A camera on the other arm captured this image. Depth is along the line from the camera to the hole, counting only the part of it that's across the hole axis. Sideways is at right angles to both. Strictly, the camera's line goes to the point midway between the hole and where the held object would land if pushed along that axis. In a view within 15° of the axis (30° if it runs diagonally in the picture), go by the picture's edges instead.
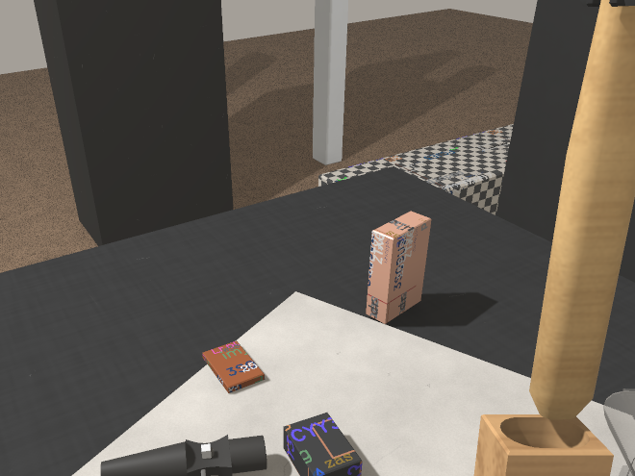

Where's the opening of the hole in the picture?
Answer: (543, 431)

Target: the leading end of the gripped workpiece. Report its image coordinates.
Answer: (557, 413)

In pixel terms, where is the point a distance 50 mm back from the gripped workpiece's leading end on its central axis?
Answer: (612, 109)

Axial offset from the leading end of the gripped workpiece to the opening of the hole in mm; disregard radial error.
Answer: 1.8 mm

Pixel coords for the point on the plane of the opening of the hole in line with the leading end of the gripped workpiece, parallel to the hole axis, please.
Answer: (555, 422)

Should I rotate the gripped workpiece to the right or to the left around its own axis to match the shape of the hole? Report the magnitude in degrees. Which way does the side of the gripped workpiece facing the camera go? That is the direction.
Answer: 0°

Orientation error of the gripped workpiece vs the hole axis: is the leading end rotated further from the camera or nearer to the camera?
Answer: Further

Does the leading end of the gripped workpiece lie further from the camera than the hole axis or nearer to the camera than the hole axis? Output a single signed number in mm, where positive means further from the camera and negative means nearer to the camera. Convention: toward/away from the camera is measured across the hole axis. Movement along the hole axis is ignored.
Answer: 4.2

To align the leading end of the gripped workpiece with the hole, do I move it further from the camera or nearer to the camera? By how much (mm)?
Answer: Nearer, 4.2 mm

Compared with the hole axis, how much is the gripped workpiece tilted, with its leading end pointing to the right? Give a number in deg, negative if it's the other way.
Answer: -1

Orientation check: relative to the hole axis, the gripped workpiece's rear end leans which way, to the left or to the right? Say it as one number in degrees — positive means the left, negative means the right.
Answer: -1

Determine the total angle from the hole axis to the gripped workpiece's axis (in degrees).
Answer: 7°
